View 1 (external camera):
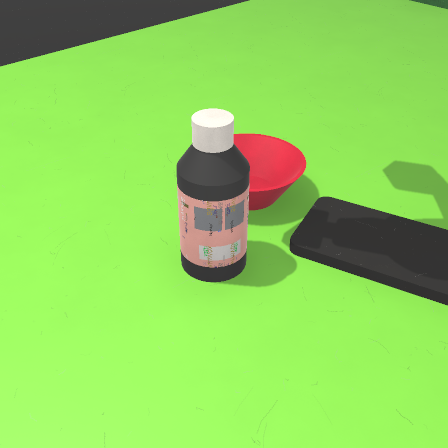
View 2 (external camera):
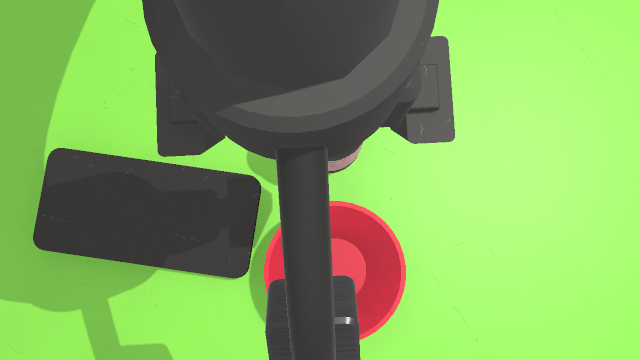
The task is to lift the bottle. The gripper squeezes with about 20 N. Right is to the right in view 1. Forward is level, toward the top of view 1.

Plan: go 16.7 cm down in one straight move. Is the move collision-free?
No
